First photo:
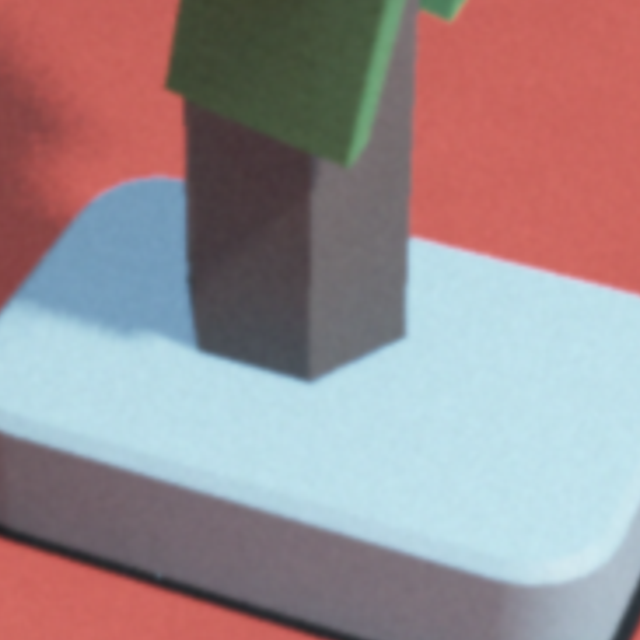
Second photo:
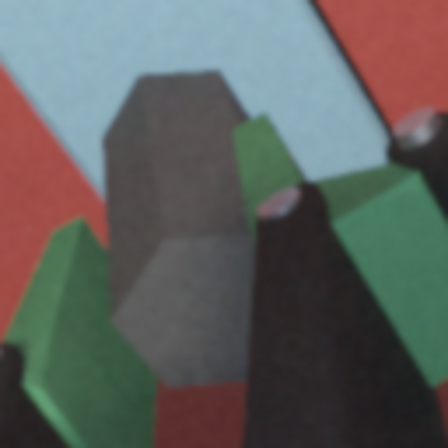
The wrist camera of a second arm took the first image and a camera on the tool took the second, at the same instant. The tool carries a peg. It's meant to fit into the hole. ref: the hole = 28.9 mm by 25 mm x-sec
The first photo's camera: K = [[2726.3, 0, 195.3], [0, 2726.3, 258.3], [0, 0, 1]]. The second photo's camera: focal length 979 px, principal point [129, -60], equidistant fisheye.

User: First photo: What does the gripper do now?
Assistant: It's lined up and straight, so push it straight in.
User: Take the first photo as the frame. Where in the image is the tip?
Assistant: [294, 305]
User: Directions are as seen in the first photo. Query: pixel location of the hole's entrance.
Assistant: [295, 306]
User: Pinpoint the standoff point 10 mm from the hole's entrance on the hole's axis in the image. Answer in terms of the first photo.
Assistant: [295, 240]
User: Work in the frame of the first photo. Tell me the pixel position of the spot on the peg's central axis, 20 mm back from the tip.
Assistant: [295, 170]
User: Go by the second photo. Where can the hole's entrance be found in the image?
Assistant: [180, 134]
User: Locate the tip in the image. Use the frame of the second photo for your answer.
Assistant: [180, 135]
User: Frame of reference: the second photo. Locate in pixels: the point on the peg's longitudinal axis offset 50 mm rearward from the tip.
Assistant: [215, 291]
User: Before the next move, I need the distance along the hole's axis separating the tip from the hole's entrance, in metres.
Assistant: 0.0002 m
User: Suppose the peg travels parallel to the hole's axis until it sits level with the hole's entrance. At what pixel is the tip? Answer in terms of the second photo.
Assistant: [180, 135]
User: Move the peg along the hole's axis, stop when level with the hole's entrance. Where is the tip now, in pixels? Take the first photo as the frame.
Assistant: [294, 306]
